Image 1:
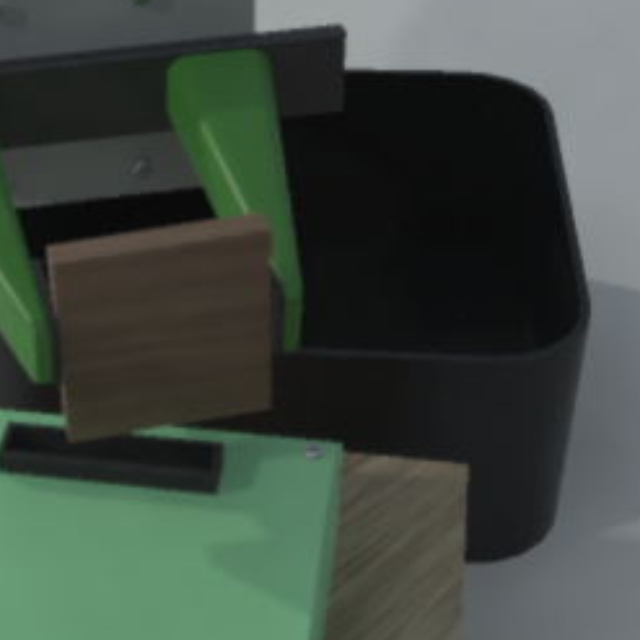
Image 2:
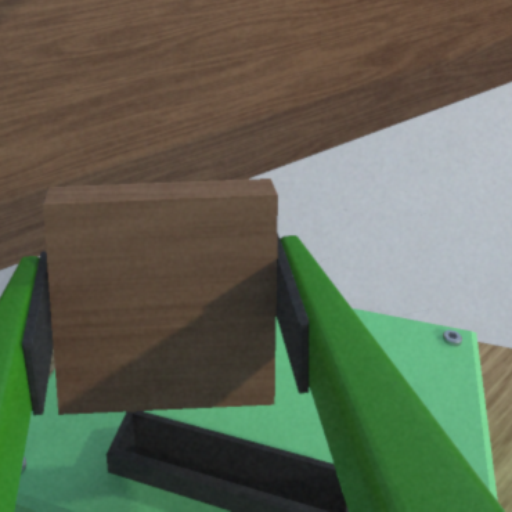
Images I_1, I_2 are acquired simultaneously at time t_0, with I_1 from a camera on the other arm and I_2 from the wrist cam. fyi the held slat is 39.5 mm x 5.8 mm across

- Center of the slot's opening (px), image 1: (109, 447)
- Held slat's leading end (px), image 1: (167, 416)
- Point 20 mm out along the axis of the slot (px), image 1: (105, 367)
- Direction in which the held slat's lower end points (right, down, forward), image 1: [0.07, 0.77, 0.64]
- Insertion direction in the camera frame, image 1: [0.05, 0.80, 0.60]
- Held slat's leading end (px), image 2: (166, 398)
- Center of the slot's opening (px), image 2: (229, 460)
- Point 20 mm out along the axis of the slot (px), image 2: (226, 371)
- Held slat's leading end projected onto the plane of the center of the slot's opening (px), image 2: (168, 439)
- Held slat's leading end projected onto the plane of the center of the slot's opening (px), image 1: (168, 455)

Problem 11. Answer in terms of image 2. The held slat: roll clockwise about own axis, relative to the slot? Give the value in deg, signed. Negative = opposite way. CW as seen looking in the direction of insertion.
-22

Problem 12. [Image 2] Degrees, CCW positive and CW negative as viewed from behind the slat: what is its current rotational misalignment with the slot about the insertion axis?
22°

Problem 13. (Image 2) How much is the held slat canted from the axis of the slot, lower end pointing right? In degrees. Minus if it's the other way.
-1

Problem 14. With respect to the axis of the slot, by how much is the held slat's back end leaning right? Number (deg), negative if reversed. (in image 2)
1

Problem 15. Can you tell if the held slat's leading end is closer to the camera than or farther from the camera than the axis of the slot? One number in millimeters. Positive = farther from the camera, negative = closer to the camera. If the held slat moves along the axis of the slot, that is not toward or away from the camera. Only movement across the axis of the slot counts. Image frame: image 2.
4.5

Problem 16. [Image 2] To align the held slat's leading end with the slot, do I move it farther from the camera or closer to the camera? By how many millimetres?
Closer, 4.5 mm

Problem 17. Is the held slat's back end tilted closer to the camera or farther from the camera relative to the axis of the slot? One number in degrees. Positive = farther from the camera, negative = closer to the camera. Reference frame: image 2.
3

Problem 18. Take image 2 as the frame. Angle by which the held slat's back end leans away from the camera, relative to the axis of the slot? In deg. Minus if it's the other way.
3

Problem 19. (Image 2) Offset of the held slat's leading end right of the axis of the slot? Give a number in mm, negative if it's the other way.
-11.1
